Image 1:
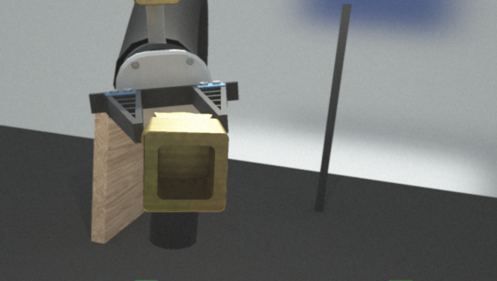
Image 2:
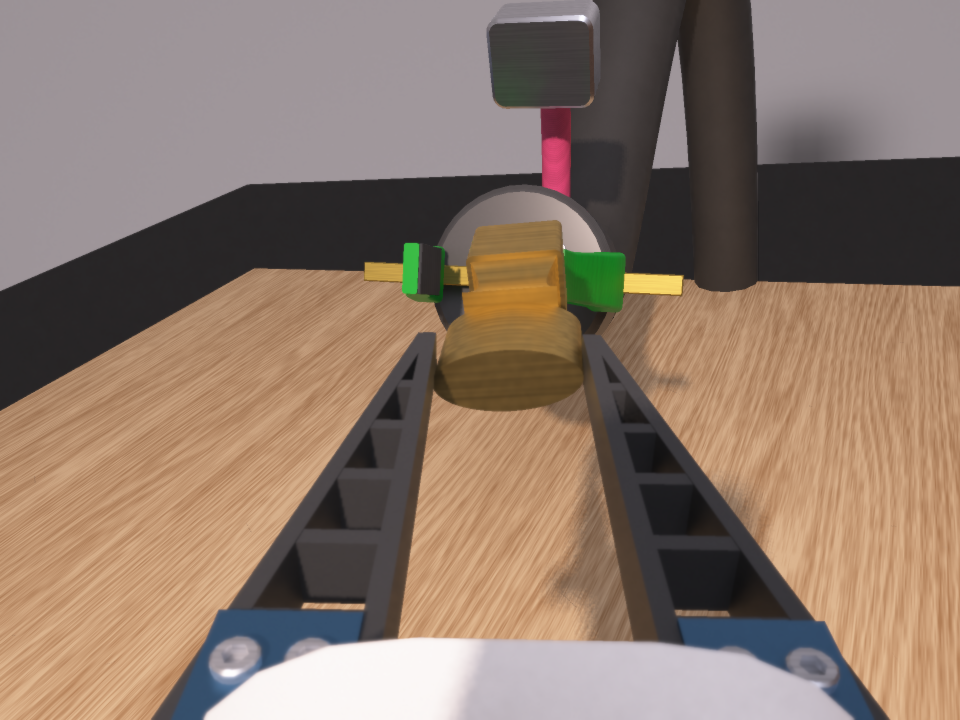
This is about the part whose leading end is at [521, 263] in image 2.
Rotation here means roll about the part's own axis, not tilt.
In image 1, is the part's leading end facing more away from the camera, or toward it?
toward
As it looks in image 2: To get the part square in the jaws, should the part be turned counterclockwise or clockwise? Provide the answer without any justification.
clockwise
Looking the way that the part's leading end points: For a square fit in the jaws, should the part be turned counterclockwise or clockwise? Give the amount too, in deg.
7° clockwise
